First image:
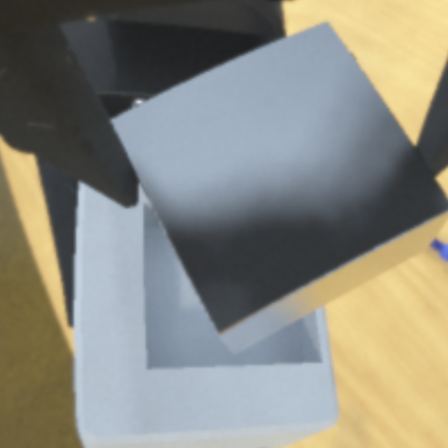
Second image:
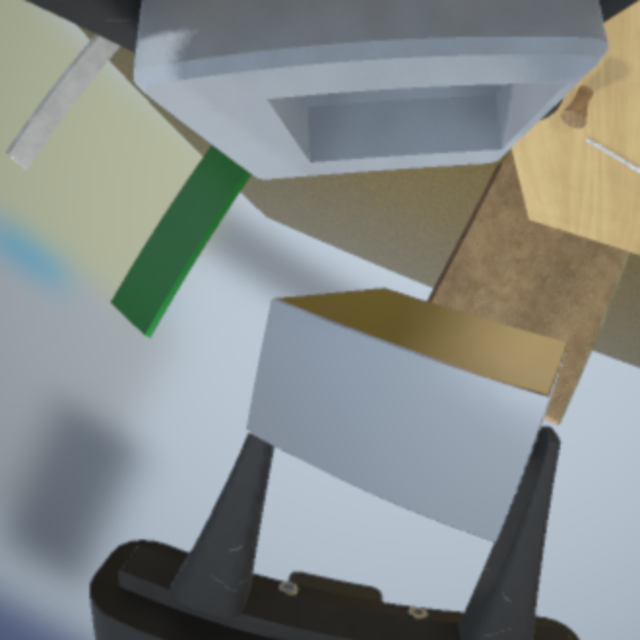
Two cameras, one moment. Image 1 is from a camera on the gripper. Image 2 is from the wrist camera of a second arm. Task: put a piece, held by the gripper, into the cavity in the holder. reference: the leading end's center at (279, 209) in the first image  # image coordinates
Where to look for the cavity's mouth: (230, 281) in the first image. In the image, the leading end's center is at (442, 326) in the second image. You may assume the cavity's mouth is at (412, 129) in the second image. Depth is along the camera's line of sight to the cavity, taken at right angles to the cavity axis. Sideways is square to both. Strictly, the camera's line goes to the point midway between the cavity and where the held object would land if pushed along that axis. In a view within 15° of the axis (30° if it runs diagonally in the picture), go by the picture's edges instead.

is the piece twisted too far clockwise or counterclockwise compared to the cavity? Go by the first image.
counterclockwise
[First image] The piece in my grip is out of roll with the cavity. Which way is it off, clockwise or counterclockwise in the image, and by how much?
Counterclockwise, by 23.8°.
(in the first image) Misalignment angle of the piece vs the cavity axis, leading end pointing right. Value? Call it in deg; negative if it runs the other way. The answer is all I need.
12.4
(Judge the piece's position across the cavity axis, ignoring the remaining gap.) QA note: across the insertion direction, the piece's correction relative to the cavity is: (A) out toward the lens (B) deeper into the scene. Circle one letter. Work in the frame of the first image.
A
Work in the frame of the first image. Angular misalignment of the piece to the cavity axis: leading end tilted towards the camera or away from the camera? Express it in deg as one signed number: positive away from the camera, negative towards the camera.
16.1
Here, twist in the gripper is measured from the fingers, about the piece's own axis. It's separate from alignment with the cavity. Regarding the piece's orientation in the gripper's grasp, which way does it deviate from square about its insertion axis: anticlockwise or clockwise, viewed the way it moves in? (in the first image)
Anticlockwise
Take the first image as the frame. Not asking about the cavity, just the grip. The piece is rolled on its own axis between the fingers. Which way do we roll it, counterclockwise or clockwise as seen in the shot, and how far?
Clockwise, 23.8°
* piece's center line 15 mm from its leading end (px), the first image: (277, 179)
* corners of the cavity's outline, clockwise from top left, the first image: (143, 202), (302, 208), (322, 362), (147, 369)
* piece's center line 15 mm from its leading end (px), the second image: (422, 401)
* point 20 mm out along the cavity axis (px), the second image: (421, 234)
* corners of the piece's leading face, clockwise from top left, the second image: (271, 297), (383, 286), (568, 342), (549, 395)
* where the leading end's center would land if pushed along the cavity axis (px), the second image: (425, 126)
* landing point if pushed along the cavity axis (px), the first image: (239, 277)
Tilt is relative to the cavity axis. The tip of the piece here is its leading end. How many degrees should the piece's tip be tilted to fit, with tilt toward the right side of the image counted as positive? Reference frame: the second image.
-19.5°
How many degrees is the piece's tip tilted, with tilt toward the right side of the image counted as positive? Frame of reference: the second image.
19.5°
